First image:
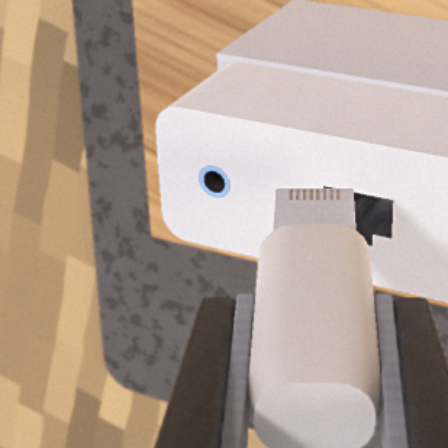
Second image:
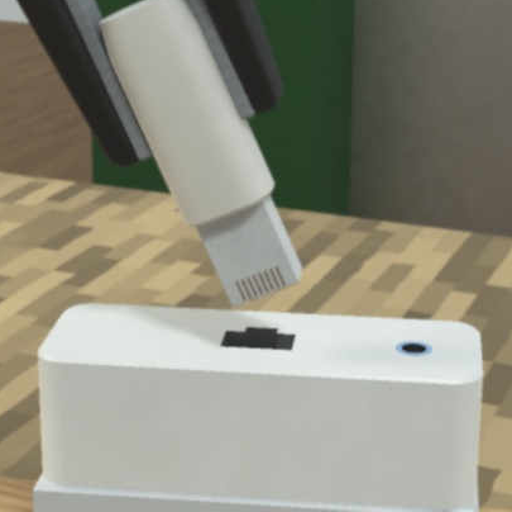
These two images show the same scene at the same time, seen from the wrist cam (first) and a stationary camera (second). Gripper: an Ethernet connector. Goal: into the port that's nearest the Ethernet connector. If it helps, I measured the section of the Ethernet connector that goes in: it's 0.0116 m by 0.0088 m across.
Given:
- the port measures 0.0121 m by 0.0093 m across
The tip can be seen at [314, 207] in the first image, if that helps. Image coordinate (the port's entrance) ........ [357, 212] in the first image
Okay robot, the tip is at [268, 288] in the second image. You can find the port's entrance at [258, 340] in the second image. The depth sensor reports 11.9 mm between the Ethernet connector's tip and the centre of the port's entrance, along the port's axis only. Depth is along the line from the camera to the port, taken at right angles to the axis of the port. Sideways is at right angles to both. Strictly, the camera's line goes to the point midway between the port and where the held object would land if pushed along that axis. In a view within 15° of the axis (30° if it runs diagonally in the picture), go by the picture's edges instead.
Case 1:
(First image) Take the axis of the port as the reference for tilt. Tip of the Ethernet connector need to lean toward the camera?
Yes
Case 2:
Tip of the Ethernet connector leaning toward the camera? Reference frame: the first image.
No
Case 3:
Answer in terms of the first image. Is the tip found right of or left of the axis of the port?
left
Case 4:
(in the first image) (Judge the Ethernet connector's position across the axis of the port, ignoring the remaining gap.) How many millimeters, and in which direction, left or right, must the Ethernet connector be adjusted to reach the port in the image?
6 mm, right
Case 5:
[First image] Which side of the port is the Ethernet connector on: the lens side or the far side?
the lens side
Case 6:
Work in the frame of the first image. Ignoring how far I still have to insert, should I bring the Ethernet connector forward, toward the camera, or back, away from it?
I should bring it back.
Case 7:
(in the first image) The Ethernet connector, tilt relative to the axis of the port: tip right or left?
left
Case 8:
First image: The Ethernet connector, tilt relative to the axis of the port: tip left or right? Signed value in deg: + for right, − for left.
-19.2
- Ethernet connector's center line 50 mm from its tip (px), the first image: [314, 419]
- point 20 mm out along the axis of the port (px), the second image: [259, 227]
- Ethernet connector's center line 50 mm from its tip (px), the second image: [140, 4]
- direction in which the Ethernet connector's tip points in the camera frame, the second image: [0.40, 0.89, 0.24]
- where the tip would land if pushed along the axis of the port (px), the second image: [267, 356]
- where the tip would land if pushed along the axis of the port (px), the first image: [344, 174]
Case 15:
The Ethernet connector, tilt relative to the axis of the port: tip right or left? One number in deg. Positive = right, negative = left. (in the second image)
23.8
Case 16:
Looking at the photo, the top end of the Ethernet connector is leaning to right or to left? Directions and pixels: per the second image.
left
